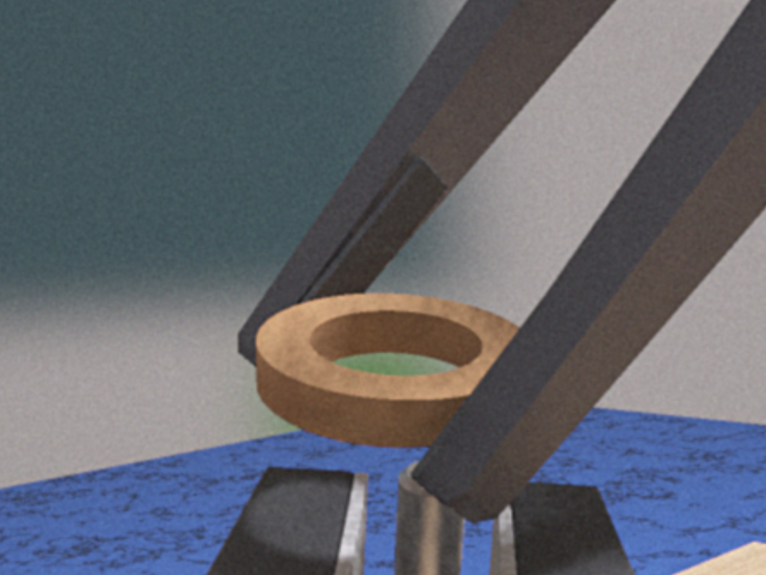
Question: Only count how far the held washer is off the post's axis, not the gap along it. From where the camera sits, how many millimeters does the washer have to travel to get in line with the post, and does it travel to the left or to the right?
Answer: 4 mm, to the right
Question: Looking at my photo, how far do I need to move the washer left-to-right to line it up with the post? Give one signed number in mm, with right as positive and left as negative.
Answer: +4 mm
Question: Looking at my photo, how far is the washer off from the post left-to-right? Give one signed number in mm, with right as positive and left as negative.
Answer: -4 mm
